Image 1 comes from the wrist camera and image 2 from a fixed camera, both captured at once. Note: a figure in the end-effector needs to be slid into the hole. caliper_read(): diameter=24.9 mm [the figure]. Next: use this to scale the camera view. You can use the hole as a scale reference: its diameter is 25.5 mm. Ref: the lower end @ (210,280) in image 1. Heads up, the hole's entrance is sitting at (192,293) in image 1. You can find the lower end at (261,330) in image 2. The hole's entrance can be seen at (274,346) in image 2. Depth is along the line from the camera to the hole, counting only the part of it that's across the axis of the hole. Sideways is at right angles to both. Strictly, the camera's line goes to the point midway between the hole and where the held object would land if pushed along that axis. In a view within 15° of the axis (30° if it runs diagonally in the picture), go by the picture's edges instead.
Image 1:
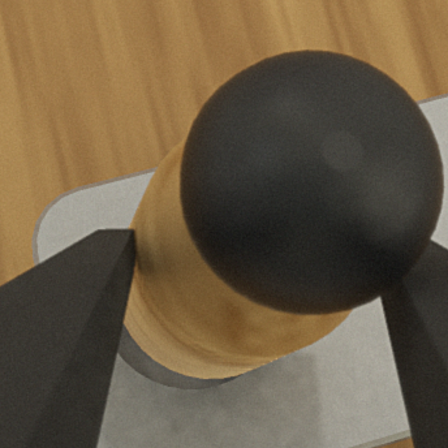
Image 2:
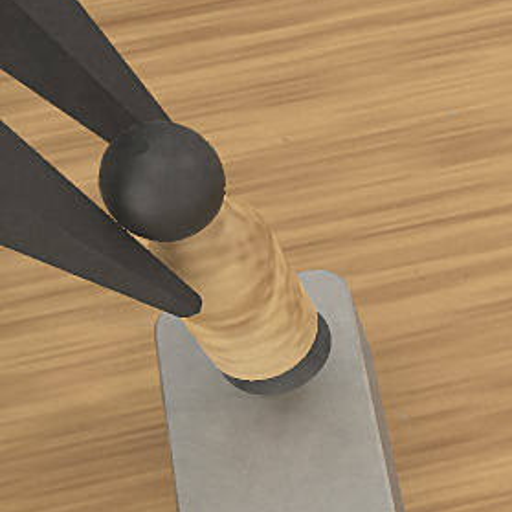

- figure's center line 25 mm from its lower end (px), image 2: (223,273)

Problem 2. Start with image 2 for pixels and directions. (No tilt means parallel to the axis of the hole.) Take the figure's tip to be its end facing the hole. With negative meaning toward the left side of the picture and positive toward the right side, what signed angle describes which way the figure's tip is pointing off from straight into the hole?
+5°

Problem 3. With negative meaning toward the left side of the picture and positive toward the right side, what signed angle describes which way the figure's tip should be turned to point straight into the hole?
-5°

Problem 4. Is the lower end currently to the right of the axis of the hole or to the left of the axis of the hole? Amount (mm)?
left, 1 mm

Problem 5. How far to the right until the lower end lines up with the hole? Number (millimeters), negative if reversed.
1
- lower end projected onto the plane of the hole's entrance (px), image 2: (273,354)
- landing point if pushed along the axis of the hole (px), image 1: (207,293)

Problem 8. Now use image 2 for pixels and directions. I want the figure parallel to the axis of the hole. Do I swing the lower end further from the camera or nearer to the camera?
nearer

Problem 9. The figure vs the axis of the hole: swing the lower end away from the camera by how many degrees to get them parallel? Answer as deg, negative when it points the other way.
-4

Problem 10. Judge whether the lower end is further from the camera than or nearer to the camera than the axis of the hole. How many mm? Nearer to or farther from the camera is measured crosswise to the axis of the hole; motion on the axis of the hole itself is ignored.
nearer, 2 mm

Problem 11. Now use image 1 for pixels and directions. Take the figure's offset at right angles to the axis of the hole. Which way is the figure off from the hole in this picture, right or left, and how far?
Right, 2 mm
